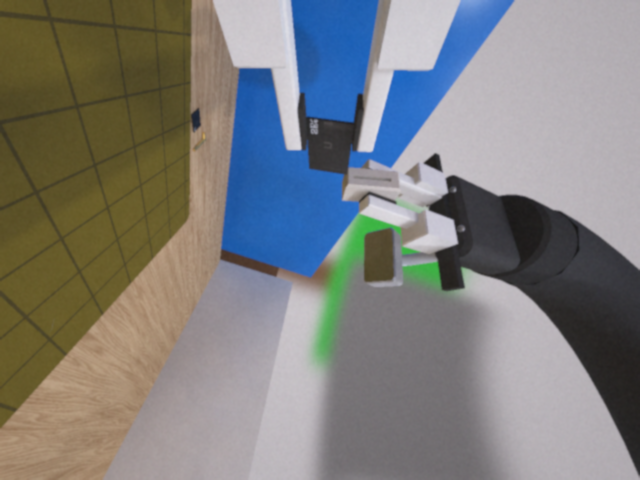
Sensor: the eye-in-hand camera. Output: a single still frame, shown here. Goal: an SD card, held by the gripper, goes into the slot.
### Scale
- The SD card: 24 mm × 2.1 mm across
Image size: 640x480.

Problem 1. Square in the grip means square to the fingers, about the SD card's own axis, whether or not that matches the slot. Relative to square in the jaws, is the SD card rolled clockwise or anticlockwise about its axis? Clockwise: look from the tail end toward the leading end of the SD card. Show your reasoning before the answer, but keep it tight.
Across its leading end, its midline runs from (309, 168) to (347, 174)
Square in the fingers, that would run from (308, 170) to (347, 171)
So it's rolled about 10° clockwise
Answer: clockwise
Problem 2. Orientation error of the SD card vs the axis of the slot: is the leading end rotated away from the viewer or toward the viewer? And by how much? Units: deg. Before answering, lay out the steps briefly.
If it were straight, the SD card would be seen about 42° from end-on
It's seen about 47° from end-on
Its tail end leans 47 - 42 = 5° away from the viewer, so its leading end points toward the viewer
Answer: toward, 5°
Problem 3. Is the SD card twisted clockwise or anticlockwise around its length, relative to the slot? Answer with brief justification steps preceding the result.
Across its leading end, its midline runs from (309, 168) to (347, 174)
Matched to the slot, that would run from (308, 170) to (347, 171)
So it's rolled about 11° clockwise
Answer: clockwise
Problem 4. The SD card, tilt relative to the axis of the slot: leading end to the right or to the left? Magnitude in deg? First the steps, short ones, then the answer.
Leading end at (328, 170)
30 mm back along its center line: (329, 124)
If it were straight, that would be at (334, 128)
The difference has a component of 6.4 px to the left
At about 2.01 px/mm, that's 6.4 / 2.01 = 3.2 mm
Its tail end leans asin(3.2 / 30) = 6° that way, so its leading end points to the right
Answer: right, 6°
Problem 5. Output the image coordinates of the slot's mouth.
(372, 178)
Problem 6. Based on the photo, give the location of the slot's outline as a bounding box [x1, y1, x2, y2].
[353, 174, 391, 181]
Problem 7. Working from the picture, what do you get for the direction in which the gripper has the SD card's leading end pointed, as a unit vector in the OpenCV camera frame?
[0.01, 0.49, 0.87]
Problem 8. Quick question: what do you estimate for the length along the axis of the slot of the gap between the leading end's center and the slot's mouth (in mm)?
2.3 mm
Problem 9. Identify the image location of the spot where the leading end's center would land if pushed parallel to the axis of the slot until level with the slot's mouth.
(327, 173)
